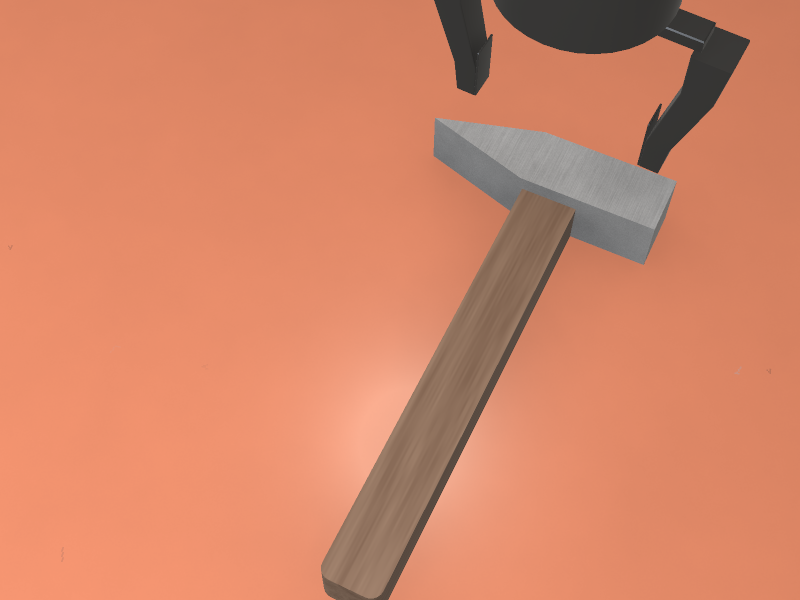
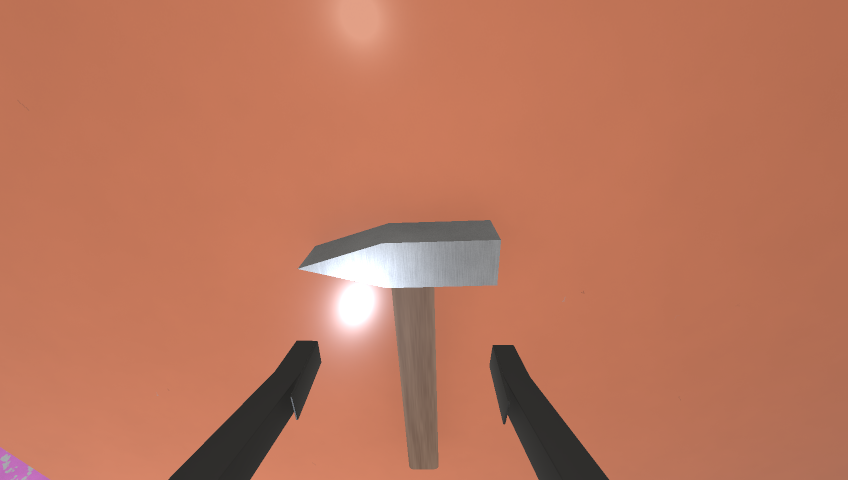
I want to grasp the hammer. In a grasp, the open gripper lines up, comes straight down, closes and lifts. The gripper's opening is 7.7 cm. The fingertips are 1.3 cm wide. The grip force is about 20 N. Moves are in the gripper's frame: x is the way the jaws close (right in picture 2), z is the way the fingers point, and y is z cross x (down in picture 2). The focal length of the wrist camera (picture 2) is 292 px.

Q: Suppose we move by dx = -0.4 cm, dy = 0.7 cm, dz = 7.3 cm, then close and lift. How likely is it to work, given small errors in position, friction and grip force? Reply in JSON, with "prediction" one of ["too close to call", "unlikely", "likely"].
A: {"prediction": "likely"}

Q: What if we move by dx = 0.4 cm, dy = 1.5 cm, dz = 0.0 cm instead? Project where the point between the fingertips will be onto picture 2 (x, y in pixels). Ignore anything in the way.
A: (414, 377)

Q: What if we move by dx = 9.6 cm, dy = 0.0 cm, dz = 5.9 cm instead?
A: (562, 284)

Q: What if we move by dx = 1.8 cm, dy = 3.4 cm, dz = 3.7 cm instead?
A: (438, 348)

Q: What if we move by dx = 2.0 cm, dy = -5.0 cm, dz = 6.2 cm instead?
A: (446, 205)

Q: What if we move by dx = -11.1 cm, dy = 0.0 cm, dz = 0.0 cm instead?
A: (157, 348)

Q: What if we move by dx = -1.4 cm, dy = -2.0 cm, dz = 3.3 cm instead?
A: (382, 275)

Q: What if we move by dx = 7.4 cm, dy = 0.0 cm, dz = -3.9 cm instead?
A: (621, 450)

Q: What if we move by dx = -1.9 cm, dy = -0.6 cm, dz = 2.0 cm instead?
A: (370, 314)
